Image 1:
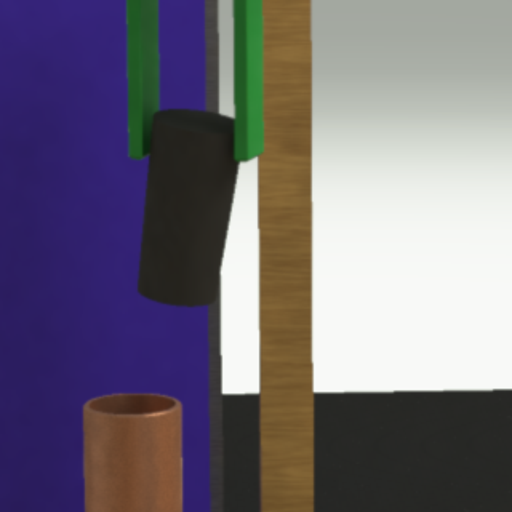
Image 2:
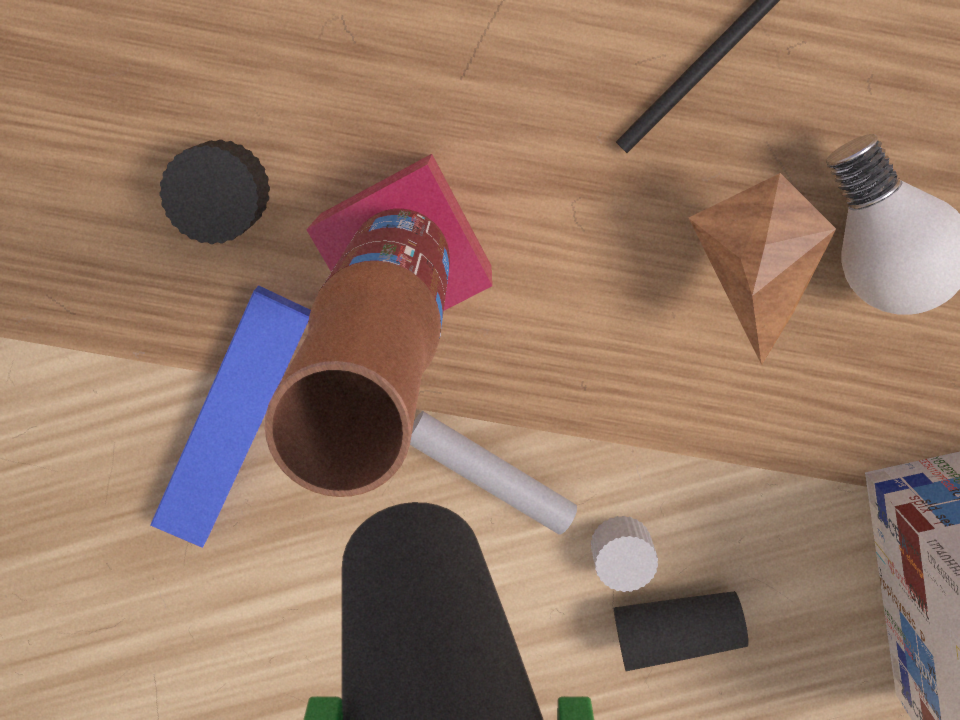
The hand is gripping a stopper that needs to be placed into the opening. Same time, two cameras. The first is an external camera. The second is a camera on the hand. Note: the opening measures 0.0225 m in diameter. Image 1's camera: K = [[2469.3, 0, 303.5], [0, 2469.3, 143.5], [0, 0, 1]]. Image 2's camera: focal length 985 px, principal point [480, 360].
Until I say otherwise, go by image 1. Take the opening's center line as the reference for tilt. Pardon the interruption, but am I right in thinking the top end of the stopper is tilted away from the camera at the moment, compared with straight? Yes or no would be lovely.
No

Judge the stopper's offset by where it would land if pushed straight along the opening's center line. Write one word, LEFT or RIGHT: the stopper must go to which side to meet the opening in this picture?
LEFT

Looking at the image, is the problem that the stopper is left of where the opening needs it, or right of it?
It's right of it.

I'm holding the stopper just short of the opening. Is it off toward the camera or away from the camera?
It's off toward the camera.

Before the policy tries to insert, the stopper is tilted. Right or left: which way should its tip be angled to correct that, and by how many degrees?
Right, 7.8 degrees

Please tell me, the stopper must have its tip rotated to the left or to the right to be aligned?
To the right.
